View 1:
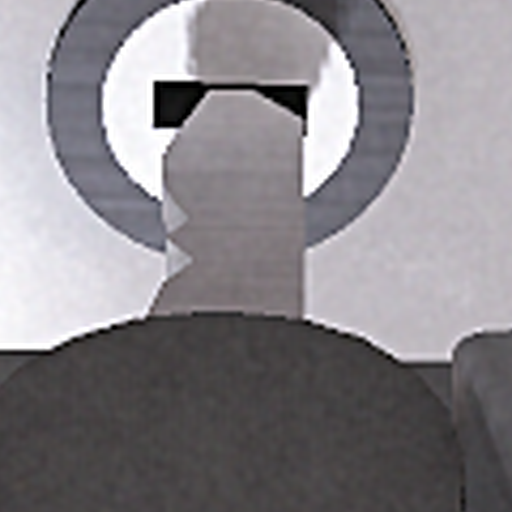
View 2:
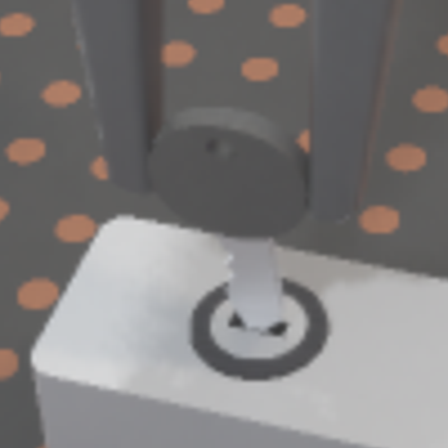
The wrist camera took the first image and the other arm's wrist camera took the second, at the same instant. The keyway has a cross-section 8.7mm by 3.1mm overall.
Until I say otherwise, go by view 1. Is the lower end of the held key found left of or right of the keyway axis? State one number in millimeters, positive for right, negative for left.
0.0
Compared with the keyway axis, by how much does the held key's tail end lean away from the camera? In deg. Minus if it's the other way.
5
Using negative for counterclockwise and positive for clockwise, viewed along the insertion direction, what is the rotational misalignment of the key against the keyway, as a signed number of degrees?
-4°
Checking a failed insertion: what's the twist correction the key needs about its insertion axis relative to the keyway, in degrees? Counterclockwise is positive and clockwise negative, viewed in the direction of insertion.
-4°
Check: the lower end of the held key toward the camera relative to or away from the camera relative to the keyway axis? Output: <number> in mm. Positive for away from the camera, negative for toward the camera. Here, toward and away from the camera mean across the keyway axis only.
0.0
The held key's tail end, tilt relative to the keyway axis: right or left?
left
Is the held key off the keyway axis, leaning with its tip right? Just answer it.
yes
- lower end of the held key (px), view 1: (231, 110)
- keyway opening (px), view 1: (231, 107)
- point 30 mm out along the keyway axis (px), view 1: (242, 415)
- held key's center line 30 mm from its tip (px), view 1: (212, 468)
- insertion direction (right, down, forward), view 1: [-0.08, -0.48, 0.87]
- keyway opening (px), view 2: (258, 324)
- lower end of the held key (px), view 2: (258, 322)
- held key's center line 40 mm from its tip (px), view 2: (223, 133)
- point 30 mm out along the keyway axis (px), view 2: (248, 173)
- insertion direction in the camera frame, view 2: [0.06, 0.74, 0.67]
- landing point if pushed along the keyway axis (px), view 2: (258, 324)
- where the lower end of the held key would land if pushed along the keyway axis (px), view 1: (231, 107)
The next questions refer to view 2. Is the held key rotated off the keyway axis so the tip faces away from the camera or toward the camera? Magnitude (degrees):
away, 4°
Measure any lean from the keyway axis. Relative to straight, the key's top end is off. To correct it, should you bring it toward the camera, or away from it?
away
